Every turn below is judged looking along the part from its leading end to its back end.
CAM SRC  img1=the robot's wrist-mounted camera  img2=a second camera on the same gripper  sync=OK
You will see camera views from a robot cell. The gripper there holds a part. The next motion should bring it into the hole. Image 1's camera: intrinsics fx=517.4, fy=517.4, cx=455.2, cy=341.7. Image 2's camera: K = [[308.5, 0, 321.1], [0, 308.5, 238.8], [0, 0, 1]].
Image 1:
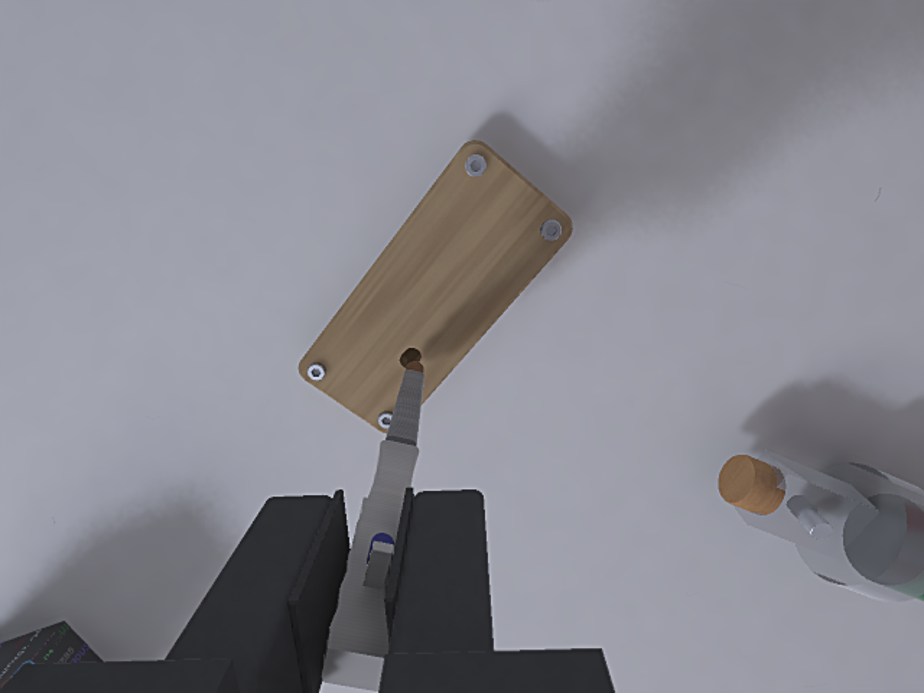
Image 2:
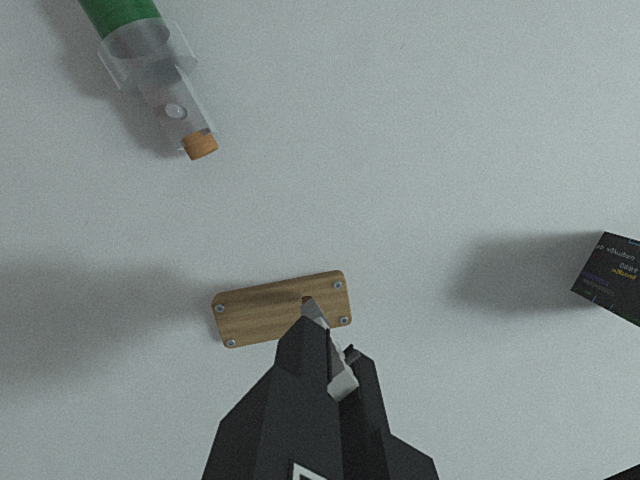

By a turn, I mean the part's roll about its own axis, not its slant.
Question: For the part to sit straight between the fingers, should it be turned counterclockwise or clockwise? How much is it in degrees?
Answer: clockwise, 17 degrees

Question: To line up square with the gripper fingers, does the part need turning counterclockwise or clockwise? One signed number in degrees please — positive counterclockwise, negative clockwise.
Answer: -17
